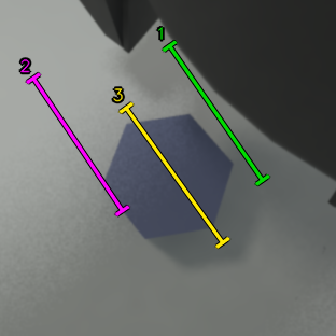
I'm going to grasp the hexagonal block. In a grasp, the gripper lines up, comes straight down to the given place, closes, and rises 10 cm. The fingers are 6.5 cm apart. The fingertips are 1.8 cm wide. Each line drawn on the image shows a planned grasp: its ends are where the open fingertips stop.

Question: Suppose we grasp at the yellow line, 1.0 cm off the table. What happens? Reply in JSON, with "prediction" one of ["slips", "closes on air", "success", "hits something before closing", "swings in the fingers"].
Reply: {"prediction": "success"}
